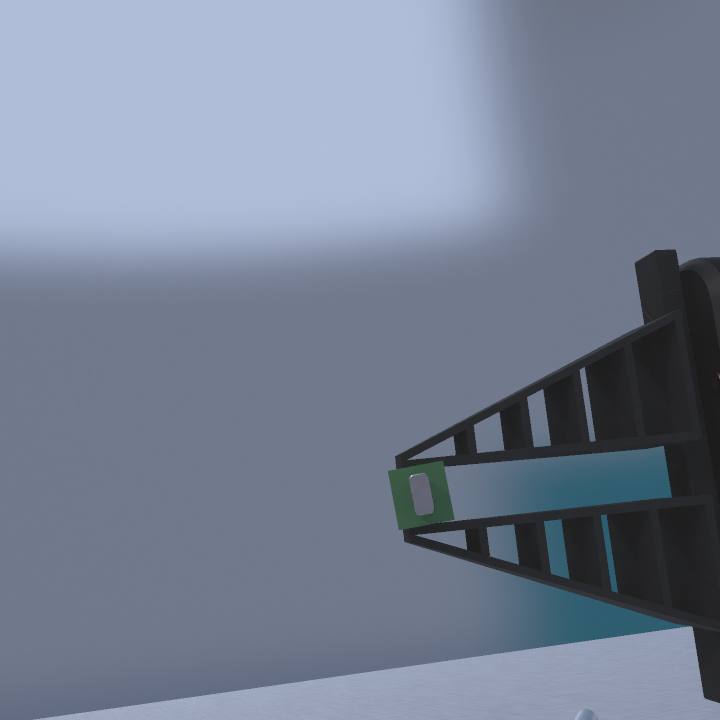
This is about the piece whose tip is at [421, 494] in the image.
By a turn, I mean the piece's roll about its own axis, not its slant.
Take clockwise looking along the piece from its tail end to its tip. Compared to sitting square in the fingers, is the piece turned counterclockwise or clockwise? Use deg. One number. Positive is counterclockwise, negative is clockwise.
-5
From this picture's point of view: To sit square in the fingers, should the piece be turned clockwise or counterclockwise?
Clockwise
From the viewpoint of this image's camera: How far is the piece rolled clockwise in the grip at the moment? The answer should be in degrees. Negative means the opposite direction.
-5
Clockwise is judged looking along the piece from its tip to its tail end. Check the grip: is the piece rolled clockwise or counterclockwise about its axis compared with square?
Counterclockwise
